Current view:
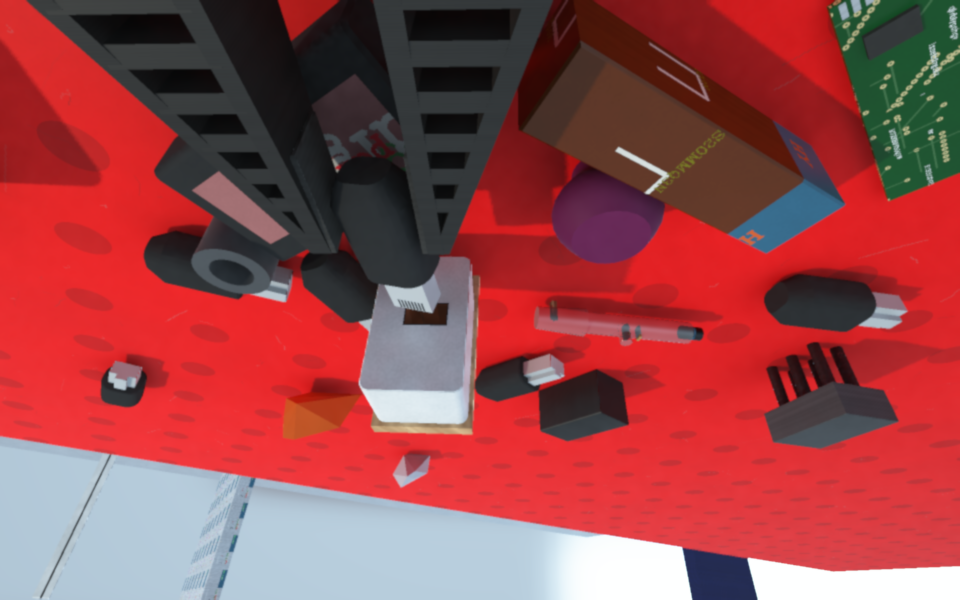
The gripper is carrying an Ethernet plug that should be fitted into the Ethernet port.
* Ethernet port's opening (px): (426, 313)
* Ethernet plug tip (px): (418, 300)
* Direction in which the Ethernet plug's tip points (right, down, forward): [0.15, 0.60, 0.79]
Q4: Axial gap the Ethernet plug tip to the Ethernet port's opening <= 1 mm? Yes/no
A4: No
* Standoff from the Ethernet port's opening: 0.0055 m
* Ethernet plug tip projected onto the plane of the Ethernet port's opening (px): (420, 311)
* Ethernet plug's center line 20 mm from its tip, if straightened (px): (406, 254)
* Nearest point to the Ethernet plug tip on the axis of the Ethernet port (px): (423, 303)
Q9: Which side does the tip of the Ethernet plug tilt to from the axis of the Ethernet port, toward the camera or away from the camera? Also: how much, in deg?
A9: Toward, 4 degrees
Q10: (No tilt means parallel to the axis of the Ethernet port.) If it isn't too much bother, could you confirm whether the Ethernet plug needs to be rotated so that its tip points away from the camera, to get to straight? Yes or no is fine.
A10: Yes
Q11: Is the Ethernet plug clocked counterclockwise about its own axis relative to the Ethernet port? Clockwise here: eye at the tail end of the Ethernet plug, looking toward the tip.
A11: No
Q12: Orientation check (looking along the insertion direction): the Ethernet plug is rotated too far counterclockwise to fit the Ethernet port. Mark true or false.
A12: False
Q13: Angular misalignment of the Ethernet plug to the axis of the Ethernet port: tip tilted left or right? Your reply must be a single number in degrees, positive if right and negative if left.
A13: 6
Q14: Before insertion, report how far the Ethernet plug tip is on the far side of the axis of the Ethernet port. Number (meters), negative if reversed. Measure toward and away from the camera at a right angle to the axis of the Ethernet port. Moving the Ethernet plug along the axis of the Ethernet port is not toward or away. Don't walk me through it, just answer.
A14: 0.0013
